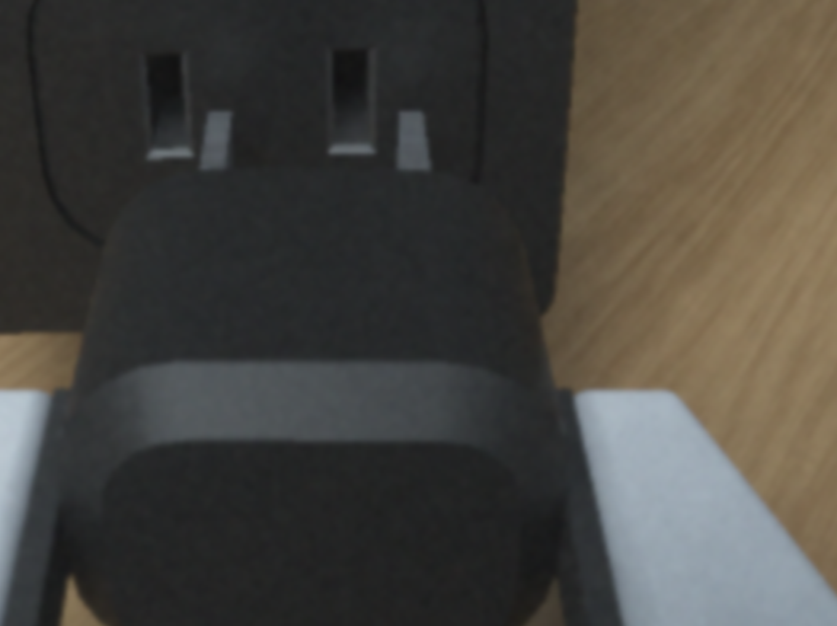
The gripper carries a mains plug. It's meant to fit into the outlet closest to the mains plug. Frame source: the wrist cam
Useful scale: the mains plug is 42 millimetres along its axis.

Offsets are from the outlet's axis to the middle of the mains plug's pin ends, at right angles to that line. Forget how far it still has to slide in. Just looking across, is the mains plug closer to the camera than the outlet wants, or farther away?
farther away
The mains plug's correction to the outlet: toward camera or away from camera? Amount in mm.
Toward camera, 2 mm.
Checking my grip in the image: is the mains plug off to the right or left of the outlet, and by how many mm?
Right, 4 mm
